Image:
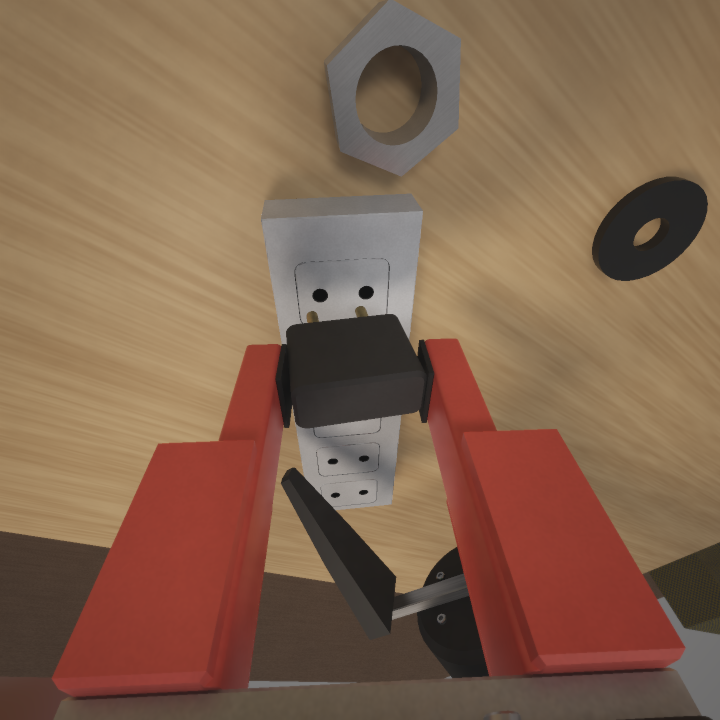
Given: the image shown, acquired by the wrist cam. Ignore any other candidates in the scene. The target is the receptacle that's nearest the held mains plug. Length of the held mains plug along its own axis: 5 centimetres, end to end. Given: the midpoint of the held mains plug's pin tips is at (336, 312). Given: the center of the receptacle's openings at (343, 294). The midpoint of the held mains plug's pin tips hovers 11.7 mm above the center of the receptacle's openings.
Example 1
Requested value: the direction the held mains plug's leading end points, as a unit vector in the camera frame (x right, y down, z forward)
[-0.18, -0.63, 0.76]

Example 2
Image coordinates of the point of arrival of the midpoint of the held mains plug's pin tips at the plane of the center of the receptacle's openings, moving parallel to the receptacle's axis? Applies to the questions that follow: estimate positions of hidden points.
(334, 296)

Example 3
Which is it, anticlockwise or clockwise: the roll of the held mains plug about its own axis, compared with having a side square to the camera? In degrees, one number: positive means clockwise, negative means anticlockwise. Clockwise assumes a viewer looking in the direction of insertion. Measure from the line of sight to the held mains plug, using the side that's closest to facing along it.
11

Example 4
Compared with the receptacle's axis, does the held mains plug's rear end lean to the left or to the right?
right

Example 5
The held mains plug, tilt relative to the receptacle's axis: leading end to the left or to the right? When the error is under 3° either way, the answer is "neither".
left

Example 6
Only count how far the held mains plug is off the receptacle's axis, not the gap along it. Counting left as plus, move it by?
-3.9 mm

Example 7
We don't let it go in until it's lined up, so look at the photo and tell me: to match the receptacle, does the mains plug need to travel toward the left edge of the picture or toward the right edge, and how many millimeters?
Toward the right edge, 3.9 mm

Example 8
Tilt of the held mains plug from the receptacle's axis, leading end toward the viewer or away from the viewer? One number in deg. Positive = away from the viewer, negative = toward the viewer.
1

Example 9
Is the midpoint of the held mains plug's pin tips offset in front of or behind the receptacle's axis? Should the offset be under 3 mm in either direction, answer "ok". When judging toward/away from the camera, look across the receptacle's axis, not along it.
ok
